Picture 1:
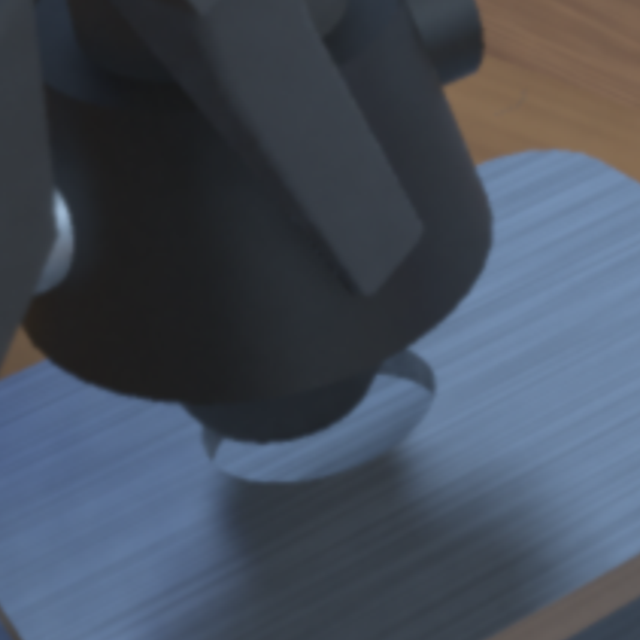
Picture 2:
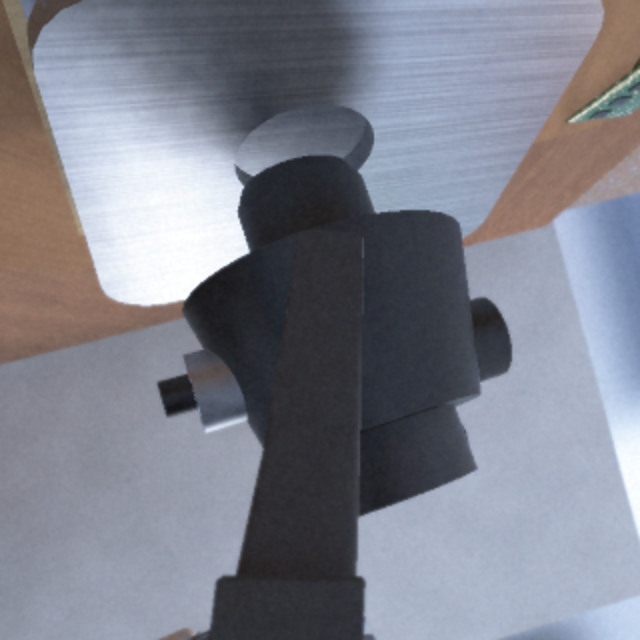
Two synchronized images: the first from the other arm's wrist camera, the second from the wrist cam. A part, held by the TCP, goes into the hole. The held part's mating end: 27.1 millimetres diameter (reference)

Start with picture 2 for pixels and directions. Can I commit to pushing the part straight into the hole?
No. Tilt the part's tail end 9° nearer to the camera, pivoting on its tip. Move the part 4.0 mm to the right. Then guide it straight in.
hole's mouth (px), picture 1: (319, 407)
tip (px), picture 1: (280, 380)
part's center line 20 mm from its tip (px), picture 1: (257, 253)
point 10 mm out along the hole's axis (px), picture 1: (301, 343)
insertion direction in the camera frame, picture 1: [0.16, 0.89, 0.43]
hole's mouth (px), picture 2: (306, 155)
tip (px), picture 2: (297, 184)
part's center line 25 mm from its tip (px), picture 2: (334, 293)
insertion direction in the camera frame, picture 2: [-0.37, -0.87, 0.32]
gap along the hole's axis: 6.7 mm
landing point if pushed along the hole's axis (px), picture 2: (288, 159)
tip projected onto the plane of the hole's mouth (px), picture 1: (293, 423)
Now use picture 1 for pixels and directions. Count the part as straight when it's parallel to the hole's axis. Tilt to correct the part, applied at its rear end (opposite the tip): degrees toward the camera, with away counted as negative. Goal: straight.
-8°
